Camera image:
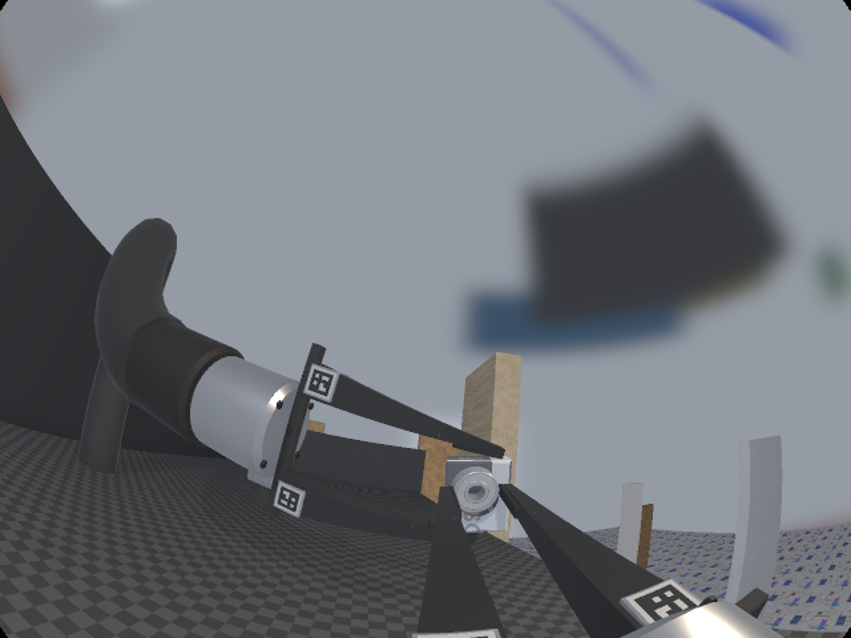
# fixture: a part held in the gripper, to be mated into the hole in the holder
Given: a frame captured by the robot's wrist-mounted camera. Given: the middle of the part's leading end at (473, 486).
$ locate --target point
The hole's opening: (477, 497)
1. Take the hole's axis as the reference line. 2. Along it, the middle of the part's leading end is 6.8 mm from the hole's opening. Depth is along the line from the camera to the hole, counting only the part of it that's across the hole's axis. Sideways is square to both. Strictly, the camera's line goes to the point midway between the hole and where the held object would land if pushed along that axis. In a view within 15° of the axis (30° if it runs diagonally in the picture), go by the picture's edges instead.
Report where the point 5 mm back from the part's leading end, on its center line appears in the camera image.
(475, 490)

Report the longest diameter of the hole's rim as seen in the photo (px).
44 px

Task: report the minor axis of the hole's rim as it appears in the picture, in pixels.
39 px

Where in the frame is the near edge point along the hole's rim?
(470, 478)

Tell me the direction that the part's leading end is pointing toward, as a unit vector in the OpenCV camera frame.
[-0.06, 0.09, 0.99]

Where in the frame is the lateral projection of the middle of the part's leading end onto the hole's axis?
(478, 500)

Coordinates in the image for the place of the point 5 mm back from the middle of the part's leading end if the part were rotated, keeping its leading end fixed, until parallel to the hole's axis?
(474, 489)

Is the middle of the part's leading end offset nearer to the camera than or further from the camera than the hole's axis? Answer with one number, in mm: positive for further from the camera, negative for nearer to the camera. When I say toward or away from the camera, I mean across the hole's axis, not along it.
-8.0

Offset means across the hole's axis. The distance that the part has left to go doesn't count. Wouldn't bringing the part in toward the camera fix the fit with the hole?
No

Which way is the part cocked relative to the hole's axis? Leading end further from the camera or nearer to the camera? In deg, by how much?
Nearer, 12 degrees

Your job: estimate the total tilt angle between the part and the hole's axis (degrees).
12 degrees
